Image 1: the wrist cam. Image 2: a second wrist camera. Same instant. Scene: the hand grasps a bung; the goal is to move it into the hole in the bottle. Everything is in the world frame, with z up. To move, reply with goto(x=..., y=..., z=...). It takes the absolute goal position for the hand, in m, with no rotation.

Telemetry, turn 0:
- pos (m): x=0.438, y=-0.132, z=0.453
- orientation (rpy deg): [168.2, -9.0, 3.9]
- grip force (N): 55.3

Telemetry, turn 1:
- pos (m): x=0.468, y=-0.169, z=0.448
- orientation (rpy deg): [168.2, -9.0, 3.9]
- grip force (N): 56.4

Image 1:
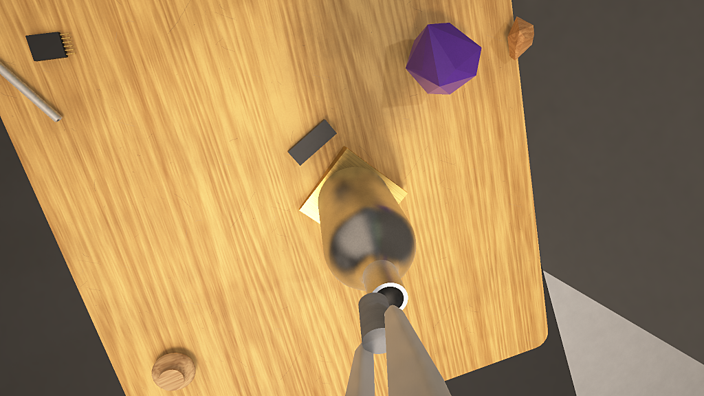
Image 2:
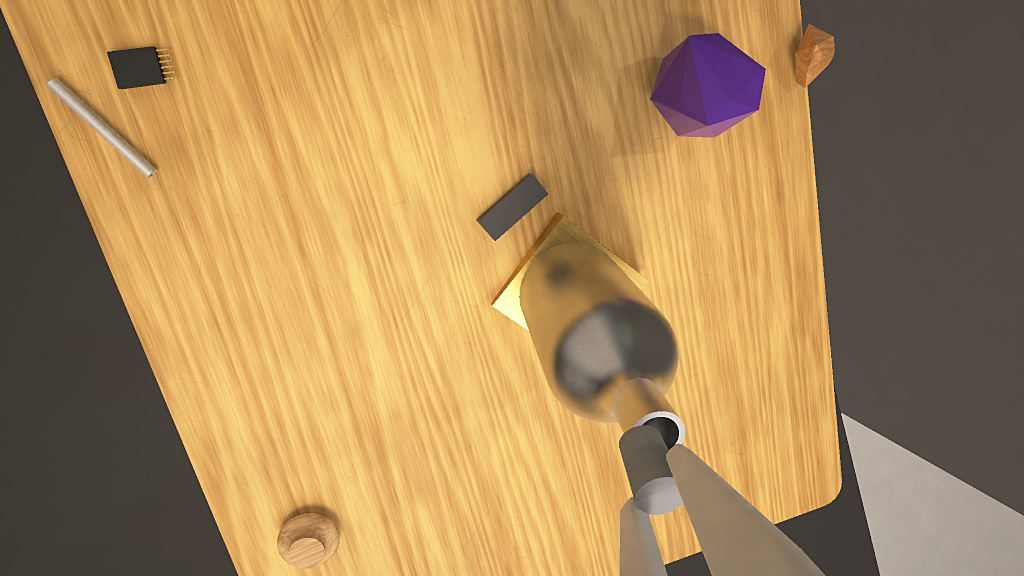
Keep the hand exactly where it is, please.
goto(x=0.468, y=-0.169, z=0.448)
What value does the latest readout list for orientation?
[168.2, -9.0, 3.9]
